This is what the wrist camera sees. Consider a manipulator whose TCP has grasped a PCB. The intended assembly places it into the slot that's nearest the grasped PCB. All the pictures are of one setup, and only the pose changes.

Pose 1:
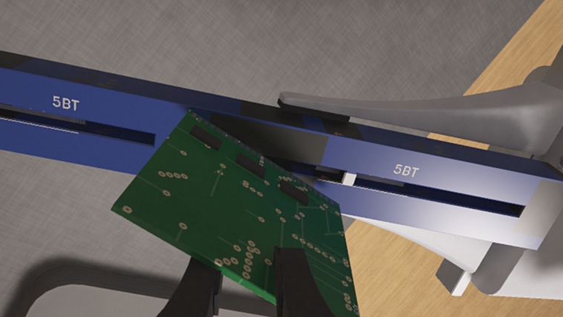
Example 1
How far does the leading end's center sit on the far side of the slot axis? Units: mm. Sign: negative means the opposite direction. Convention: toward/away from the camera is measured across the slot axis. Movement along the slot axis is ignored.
-1

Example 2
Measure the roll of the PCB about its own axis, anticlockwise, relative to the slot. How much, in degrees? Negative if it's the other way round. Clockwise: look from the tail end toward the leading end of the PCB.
-20.5

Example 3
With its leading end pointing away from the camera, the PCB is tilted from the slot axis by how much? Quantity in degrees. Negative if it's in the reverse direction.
+2.5

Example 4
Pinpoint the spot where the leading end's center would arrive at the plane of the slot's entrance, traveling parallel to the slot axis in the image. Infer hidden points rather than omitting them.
x=265, y=156

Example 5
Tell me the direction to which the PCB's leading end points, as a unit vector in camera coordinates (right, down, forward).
[0.10, -0.41, 0.90]

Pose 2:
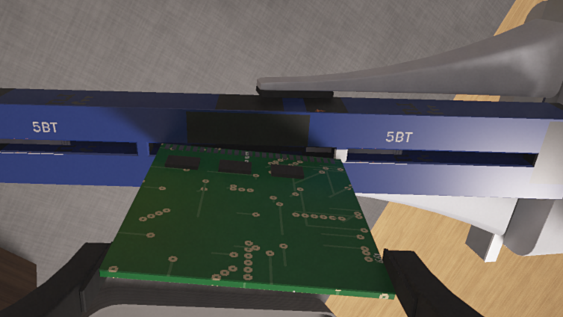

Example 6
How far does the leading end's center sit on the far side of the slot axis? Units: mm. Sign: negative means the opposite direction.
0

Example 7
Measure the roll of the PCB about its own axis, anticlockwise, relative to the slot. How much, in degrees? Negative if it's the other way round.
-3.9

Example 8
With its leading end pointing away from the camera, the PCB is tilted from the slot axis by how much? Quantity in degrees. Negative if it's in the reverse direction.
-0.1

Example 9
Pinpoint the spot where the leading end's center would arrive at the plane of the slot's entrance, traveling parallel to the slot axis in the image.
x=251, y=152

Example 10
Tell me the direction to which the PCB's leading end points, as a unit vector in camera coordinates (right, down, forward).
[0.01, -0.45, 0.89]

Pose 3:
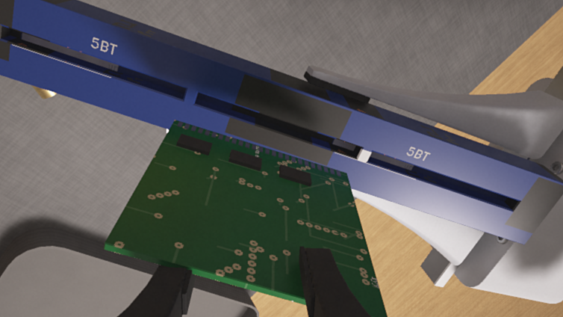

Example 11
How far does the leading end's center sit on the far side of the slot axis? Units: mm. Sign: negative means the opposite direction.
+2

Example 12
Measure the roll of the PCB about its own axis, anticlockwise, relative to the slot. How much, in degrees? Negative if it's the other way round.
+1.8

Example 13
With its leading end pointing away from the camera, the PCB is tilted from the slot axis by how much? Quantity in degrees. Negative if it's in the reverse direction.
-1.4

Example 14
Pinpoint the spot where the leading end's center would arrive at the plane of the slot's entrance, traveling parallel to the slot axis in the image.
x=261, y=133

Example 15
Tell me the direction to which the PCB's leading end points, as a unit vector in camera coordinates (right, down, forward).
[0.06, -0.48, 0.87]

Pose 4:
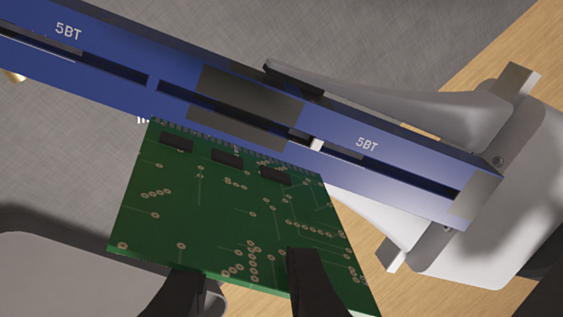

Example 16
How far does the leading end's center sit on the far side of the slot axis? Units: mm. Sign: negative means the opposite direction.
+3

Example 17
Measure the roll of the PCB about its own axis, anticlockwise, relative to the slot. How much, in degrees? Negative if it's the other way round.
-0.9

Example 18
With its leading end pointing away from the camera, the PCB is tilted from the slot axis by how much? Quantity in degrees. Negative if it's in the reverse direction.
-1.3

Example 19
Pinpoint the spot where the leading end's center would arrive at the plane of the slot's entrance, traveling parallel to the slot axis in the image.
x=239, y=122

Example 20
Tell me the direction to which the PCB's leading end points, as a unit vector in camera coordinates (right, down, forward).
[-0.07, -0.49, 0.87]

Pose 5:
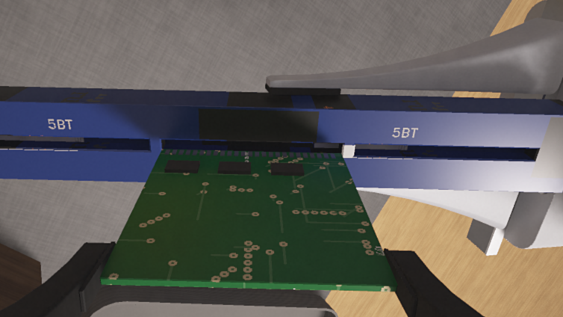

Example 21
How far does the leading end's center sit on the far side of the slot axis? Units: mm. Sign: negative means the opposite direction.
0

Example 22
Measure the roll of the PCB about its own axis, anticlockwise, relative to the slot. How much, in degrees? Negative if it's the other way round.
0.0

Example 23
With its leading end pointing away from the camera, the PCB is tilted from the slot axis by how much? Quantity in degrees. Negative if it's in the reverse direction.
0.0

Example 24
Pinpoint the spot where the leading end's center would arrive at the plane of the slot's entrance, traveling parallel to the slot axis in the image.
x=251, y=147

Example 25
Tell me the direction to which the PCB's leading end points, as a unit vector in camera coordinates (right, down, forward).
[0.01, -0.45, 0.89]
